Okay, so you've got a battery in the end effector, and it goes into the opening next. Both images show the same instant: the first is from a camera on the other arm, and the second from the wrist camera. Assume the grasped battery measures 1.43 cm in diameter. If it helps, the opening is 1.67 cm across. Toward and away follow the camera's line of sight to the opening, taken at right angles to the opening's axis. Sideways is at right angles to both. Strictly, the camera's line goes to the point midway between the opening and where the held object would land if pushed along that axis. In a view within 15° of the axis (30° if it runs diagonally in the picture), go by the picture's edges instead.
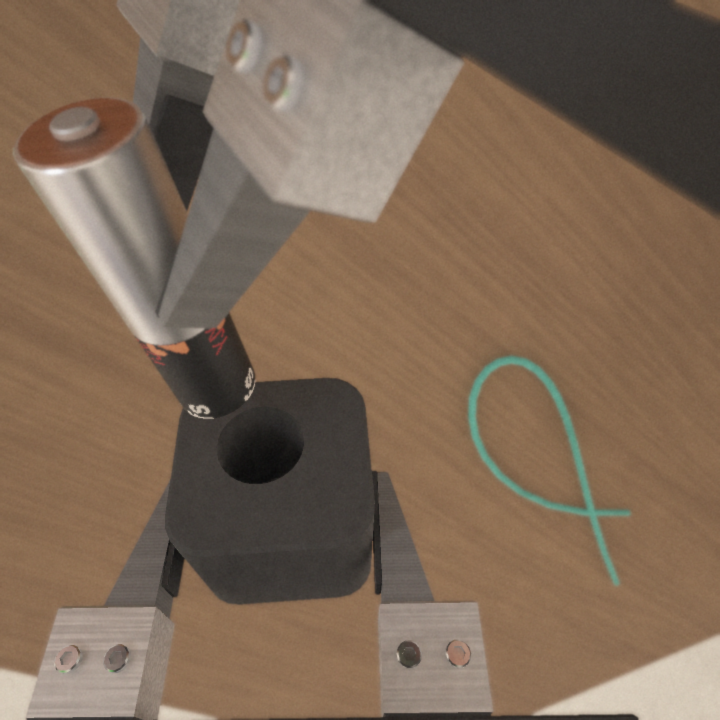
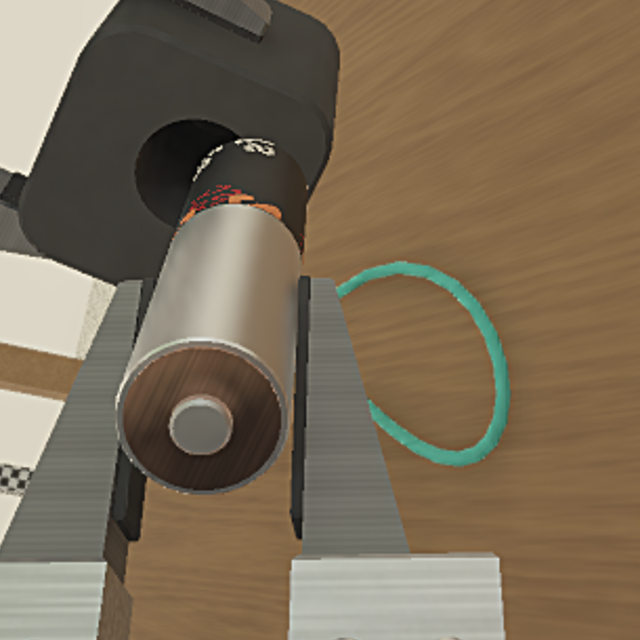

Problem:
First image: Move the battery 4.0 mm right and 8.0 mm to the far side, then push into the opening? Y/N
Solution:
No. That move goes the wrong way. Swing the battery's tail end 5.1° right, pivoting on its tip. Shift the battery 4.0 mm right and 8.0 mm to the near side. Then slide it straight in.
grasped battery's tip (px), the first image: (217, 385)
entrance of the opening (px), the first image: (260, 443)
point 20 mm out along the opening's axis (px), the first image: (242, 384)
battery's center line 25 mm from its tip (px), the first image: (165, 290)
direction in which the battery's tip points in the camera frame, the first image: [0.10, 0.59, 0.80]
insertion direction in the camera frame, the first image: [0.01, 0.60, 0.80]
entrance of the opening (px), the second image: (196, 176)
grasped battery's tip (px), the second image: (250, 193)
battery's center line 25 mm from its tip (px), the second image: (231, 283)
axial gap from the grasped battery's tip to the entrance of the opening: 11.1 mm
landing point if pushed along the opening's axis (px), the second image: (259, 155)
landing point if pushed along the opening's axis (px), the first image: (229, 417)

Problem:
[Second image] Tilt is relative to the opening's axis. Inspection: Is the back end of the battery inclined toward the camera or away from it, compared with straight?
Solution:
The back end is inclined 5.2° toward the camera.

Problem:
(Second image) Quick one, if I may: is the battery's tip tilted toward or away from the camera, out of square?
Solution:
Away
